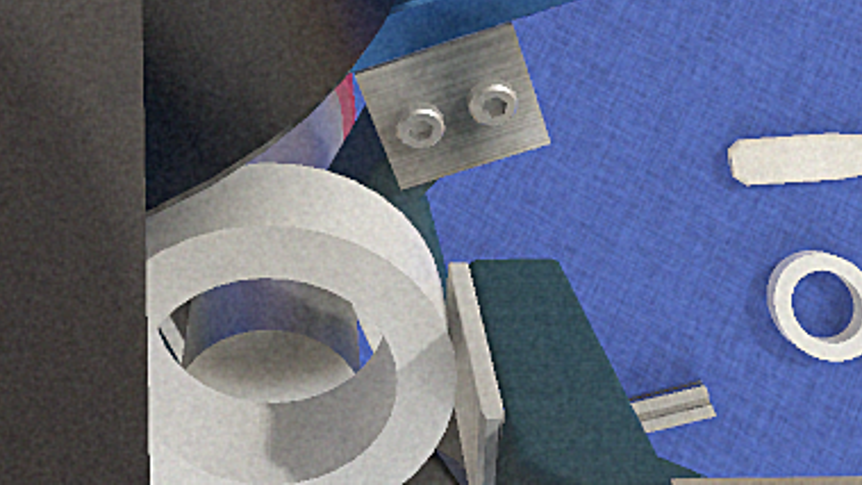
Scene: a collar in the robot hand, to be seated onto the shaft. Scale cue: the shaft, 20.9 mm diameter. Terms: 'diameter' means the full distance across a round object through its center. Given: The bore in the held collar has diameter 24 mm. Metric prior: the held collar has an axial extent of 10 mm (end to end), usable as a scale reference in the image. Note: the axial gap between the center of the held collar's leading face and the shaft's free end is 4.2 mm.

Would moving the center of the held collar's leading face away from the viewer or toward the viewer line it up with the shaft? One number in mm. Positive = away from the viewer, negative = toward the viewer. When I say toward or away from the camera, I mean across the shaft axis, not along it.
17
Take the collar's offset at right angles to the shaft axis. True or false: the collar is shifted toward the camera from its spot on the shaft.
True
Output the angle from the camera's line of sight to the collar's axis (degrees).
41.6°
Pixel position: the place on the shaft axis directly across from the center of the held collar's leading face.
[268, 438]
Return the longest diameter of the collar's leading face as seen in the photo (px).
341 px
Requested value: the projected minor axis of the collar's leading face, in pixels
281 px
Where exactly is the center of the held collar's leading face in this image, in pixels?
[271, 309]
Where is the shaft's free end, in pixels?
[269, 406]
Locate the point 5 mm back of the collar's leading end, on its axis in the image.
[269, 347]
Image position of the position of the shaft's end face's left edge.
[175, 403]
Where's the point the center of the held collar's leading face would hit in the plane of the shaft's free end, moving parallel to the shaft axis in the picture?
[272, 280]
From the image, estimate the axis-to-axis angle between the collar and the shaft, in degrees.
0.0°
